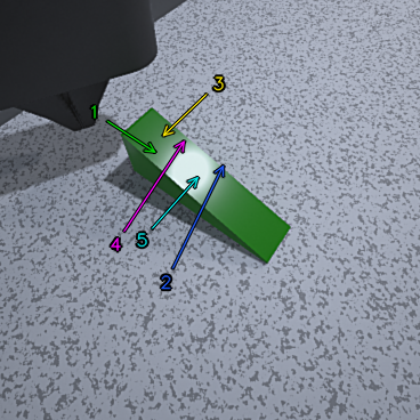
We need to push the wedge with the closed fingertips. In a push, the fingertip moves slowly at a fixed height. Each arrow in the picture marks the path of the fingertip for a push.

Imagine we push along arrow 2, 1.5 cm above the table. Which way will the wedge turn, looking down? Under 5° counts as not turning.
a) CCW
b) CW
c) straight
a
